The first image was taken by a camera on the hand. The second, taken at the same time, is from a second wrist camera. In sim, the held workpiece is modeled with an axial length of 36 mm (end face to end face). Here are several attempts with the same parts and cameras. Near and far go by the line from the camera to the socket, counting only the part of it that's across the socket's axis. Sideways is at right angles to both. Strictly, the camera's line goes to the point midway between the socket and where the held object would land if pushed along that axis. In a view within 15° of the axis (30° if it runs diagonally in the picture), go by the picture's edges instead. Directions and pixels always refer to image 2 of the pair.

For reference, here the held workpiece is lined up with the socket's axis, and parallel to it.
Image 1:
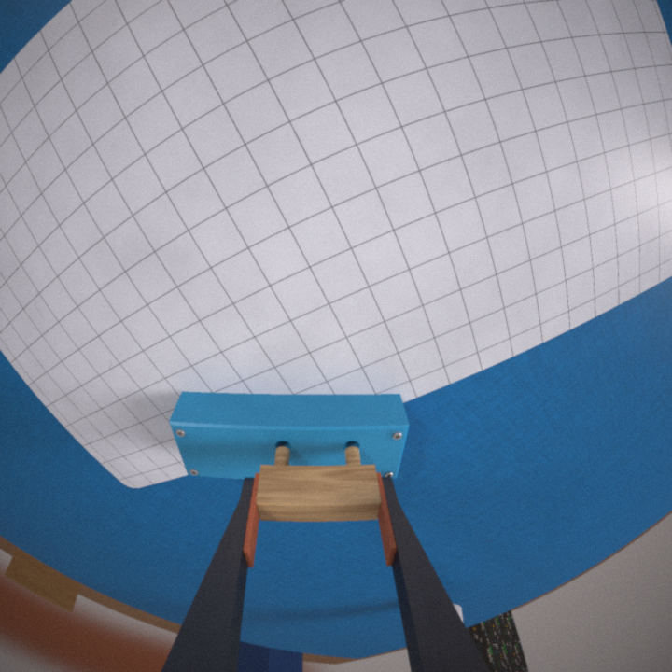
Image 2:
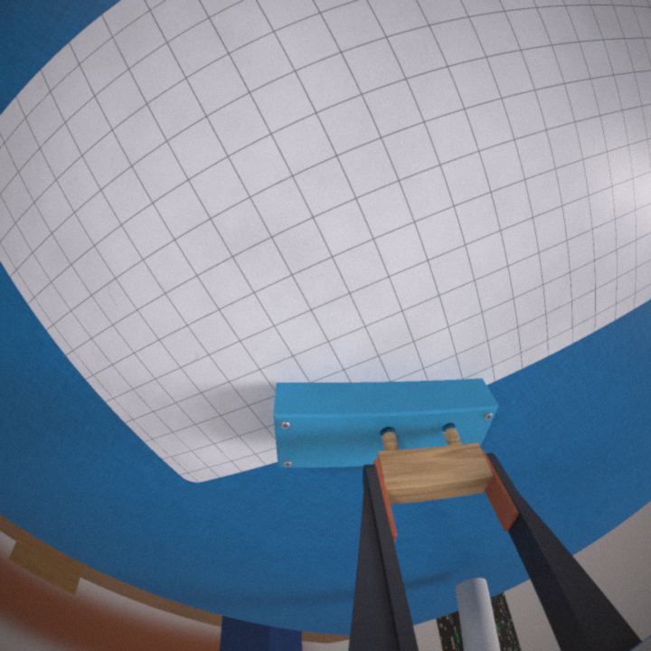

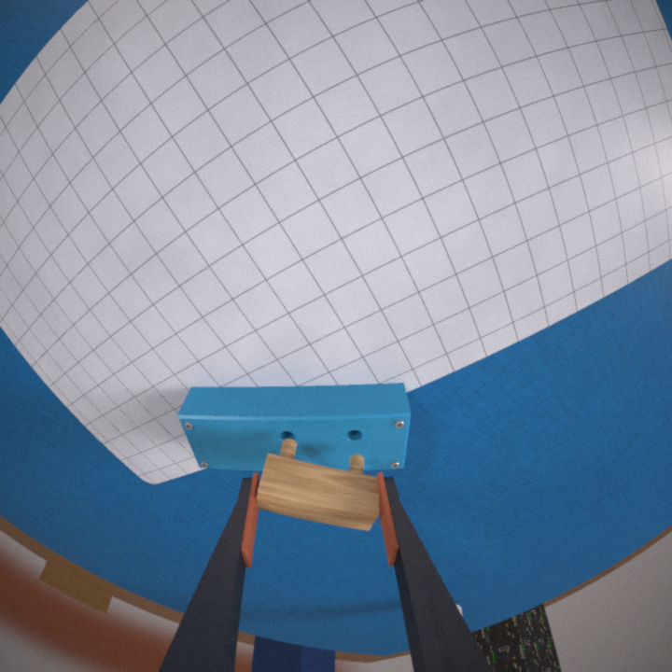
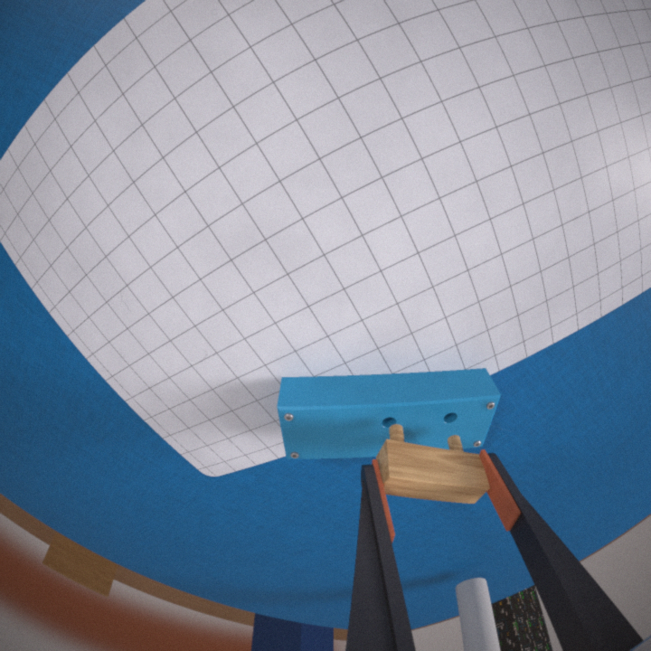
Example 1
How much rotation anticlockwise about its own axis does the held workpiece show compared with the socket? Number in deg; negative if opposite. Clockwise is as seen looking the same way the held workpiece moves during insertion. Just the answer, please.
-17

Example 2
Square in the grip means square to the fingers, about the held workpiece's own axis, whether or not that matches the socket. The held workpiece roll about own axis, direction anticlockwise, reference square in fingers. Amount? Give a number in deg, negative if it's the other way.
-12

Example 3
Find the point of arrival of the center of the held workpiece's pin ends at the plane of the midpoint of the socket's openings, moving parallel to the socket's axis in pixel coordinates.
[422, 423]

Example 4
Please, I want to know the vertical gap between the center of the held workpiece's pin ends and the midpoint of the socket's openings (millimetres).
8 mm

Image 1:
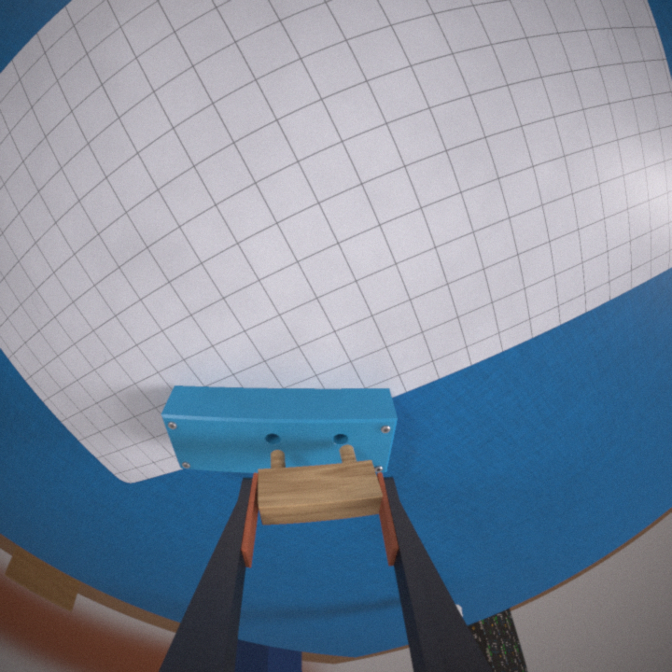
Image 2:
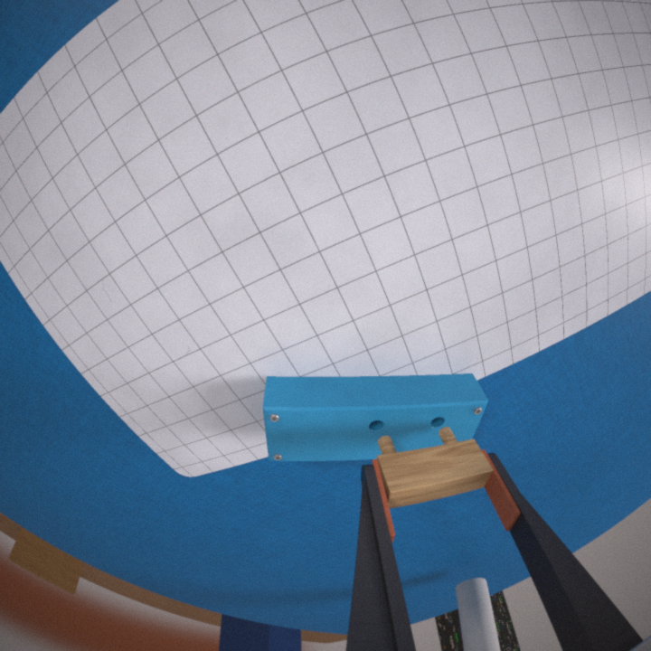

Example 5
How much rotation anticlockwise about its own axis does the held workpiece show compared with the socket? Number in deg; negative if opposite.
0

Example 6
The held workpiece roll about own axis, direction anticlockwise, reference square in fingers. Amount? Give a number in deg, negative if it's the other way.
0

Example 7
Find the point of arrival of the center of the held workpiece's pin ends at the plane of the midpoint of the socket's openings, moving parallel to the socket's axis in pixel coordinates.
[412, 426]

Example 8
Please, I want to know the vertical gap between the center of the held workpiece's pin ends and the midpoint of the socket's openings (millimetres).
6 mm
